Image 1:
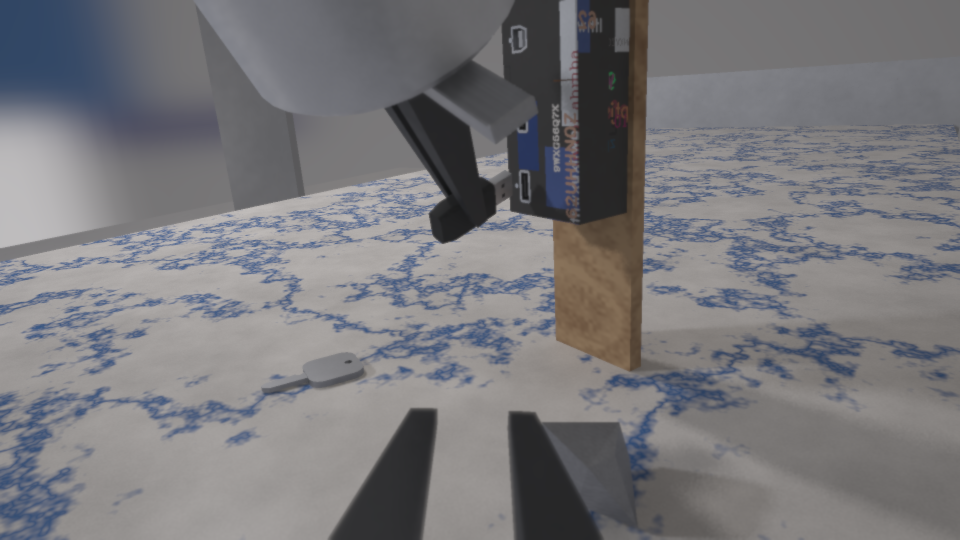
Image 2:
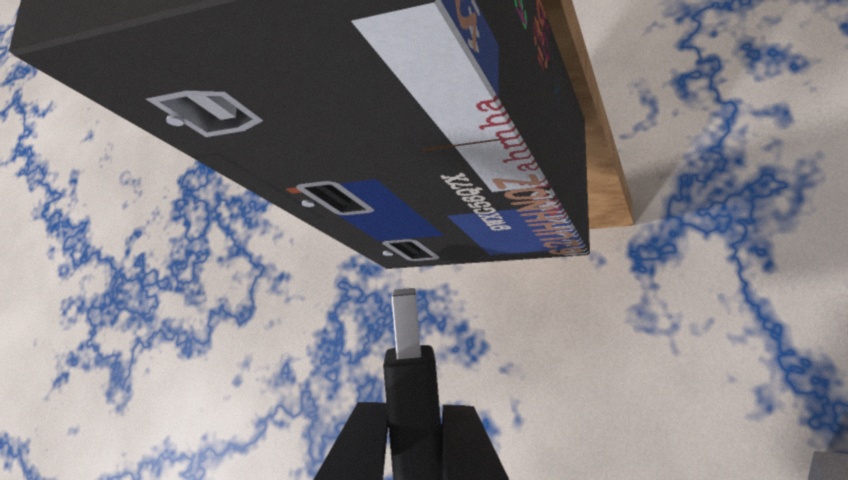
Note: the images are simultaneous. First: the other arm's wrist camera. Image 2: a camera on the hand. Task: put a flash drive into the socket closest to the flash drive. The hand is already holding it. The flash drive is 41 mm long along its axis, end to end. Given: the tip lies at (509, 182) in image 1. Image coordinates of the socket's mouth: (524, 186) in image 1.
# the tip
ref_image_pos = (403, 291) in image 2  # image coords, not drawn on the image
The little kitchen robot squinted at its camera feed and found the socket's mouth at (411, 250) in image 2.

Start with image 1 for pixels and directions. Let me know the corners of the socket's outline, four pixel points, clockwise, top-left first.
(520, 172), (527, 173), (529, 200), (521, 199)

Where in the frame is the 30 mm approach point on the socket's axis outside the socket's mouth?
(470, 196)

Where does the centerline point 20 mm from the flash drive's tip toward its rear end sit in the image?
(475, 204)

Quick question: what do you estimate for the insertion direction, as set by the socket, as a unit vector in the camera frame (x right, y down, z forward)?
[0.80, -0.22, 0.55]

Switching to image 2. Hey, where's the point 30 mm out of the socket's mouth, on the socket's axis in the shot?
(405, 405)

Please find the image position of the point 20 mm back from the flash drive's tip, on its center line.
(412, 394)

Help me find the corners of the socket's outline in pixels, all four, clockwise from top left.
(387, 242), (411, 240), (434, 257), (412, 259)

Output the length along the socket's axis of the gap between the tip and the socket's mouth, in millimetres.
9.0

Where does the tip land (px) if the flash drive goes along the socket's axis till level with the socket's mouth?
(405, 246)

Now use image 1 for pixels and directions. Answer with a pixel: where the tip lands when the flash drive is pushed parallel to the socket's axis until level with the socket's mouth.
(524, 179)

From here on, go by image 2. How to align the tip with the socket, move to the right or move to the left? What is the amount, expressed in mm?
1.3 mm right

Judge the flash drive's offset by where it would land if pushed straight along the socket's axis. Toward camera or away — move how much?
2.9 mm away from the camera.

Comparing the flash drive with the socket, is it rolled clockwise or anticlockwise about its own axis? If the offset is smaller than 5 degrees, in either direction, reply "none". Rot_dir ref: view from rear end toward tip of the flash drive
Clockwise

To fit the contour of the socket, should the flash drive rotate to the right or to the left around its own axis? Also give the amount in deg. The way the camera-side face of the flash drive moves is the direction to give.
22.6 degrees left

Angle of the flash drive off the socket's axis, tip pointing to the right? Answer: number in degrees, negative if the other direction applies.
-7.2

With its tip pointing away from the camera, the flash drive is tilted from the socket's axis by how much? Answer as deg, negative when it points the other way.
-17.6

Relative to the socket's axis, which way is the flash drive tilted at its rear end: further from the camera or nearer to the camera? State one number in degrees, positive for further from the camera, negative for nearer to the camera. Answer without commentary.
17.6
